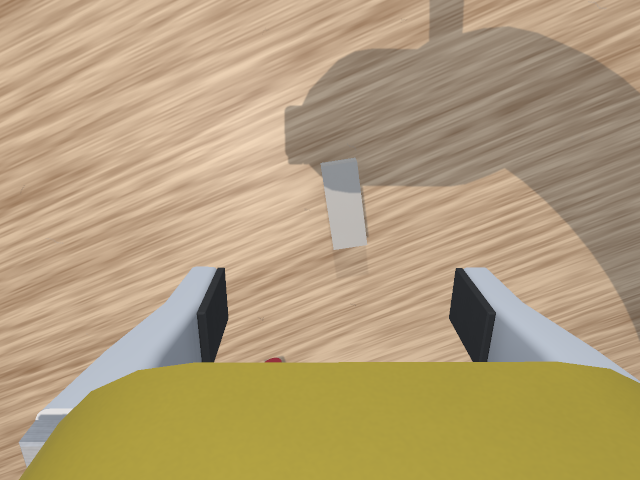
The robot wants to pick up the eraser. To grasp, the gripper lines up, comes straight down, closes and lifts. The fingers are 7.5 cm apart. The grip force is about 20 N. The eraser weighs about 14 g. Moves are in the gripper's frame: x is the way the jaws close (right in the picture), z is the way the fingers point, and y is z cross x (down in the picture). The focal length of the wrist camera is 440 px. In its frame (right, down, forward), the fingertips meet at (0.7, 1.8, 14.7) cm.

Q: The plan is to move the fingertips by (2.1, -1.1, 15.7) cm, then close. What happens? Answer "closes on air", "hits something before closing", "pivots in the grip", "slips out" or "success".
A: success
